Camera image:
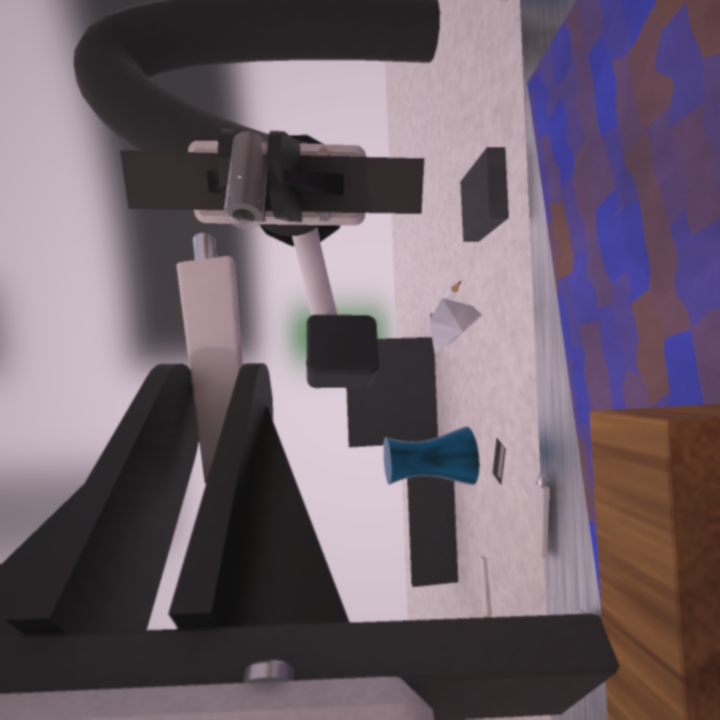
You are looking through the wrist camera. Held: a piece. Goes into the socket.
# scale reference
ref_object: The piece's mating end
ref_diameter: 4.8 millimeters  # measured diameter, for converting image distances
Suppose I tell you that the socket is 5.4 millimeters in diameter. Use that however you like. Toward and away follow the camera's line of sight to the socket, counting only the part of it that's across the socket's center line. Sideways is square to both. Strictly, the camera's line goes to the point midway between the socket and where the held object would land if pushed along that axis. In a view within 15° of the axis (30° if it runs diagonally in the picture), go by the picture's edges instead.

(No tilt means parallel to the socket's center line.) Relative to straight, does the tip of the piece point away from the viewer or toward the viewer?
toward
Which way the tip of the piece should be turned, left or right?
It should be turned to the right.
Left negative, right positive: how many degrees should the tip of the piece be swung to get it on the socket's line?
11°
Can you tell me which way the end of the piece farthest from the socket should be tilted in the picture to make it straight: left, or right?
Left
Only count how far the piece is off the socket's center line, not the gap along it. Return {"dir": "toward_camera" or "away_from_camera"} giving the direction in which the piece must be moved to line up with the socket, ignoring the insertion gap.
{"dir": "away_from_camera"}
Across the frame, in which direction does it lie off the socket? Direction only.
left
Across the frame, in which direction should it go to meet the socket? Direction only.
right
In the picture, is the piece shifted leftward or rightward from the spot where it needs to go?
It's shifted leftward.
